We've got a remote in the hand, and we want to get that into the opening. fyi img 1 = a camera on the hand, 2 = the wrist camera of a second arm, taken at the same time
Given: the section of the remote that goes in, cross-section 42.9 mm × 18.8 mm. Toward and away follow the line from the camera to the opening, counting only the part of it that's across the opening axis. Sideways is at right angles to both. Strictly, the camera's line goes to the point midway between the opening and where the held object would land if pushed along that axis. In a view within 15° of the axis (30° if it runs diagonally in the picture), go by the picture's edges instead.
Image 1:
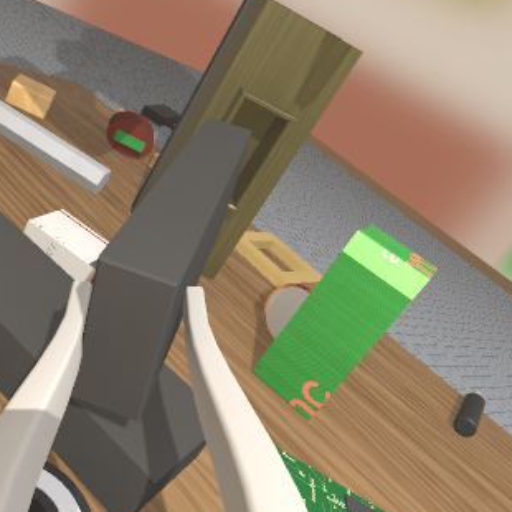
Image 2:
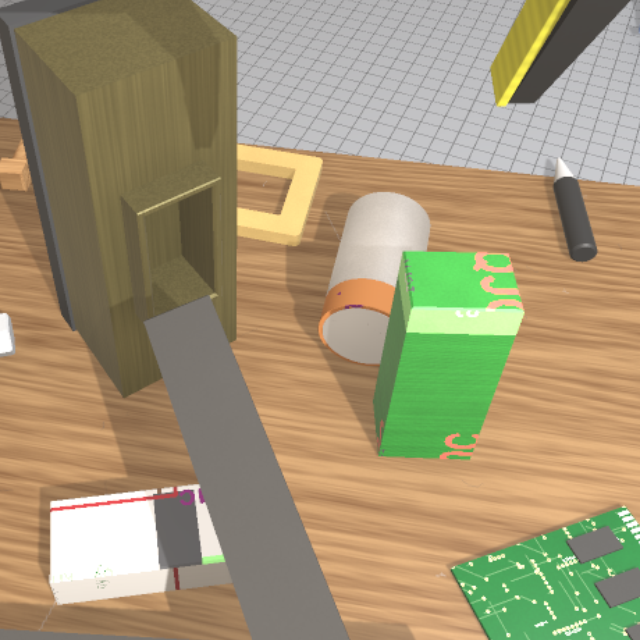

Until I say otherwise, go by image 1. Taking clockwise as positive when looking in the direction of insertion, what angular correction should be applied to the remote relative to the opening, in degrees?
14°
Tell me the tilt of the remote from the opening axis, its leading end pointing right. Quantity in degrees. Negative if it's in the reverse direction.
14
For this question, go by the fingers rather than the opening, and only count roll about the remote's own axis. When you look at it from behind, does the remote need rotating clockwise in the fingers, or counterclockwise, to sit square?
counterclockwise
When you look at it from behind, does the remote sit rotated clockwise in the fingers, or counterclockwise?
clockwise
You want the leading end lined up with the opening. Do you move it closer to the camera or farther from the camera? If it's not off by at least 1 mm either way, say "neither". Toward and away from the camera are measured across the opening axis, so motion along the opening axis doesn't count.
farther
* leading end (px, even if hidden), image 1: (216, 171)
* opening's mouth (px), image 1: (240, 155)
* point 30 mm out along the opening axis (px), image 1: (249, 178)
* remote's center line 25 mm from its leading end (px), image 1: (204, 192)
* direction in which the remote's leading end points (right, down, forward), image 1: [0.30, -0.43, 0.85]
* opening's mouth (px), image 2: (183, 259)
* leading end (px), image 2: (193, 342)
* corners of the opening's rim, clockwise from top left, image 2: (146, 217), (213, 188), (216, 294), (156, 323)
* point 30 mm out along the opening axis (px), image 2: (238, 322)
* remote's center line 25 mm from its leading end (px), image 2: (222, 418)
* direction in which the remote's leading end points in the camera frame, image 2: [-0.31, -0.75, 0.58]
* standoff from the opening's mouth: 26 mm
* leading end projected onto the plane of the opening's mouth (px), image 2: (149, 287)
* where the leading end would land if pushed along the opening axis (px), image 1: (210, 152)
